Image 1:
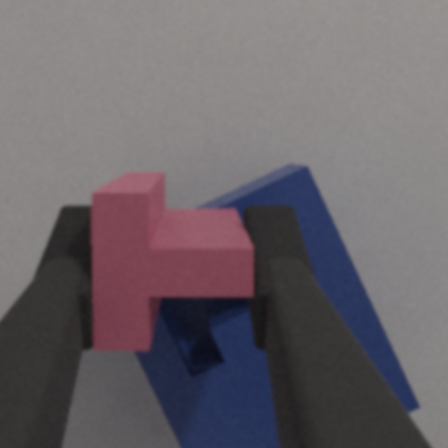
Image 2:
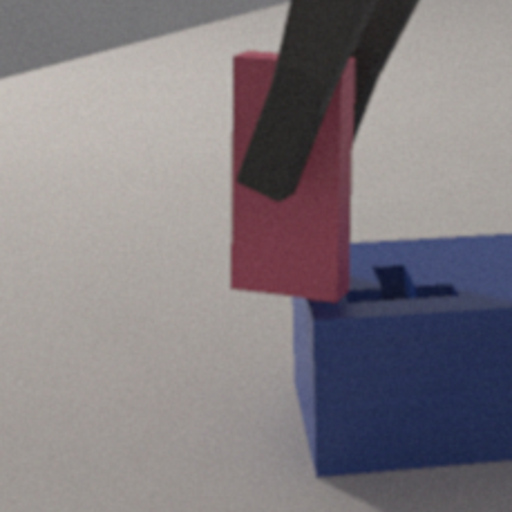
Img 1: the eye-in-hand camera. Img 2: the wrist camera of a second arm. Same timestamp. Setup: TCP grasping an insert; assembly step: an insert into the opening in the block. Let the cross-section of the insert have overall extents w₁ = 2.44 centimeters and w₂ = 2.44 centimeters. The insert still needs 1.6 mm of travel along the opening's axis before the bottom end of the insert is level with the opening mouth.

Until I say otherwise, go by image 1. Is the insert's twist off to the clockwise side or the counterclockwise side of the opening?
clockwise
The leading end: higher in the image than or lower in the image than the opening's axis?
Higher
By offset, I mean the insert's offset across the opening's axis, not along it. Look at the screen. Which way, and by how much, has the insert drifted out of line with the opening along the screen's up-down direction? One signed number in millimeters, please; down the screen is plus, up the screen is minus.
-19 mm
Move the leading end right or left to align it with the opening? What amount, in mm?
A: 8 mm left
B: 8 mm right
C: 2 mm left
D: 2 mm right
B
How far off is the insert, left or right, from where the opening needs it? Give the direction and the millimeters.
8 mm left
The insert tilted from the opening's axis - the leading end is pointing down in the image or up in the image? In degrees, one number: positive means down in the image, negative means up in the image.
-2.0
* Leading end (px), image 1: (181, 225)
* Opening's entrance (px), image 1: (216, 308)
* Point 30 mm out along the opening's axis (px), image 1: (217, 344)
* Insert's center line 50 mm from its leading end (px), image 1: (173, 270)
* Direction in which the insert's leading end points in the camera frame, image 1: [0.01, -0.09, 1.00]
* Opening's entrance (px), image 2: (395, 282)
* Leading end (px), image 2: (302, 279)
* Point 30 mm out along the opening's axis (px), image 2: (394, 152)
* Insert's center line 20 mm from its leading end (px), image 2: (304, 192)
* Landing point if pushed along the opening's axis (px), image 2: (302, 286)
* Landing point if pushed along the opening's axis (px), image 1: (182, 224)
